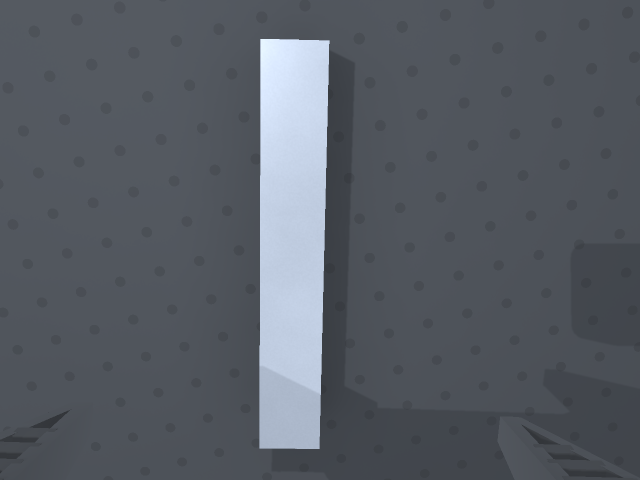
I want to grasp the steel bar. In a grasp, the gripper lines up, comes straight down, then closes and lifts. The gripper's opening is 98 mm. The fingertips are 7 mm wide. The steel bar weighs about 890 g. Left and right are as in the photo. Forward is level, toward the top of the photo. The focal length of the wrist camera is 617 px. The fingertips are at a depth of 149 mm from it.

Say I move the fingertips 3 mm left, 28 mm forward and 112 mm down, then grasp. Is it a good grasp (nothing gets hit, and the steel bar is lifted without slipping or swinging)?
Yes

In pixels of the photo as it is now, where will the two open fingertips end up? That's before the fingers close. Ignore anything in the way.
(175, 221) and (414, 231)

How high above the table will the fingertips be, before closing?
10 mm

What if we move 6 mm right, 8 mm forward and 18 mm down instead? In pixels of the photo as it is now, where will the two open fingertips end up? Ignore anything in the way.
(137, 355) and (501, 368)

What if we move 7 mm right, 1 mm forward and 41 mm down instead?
(163, 348) and (482, 359)

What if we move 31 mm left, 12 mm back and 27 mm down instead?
(19, 410) and (362, 421)
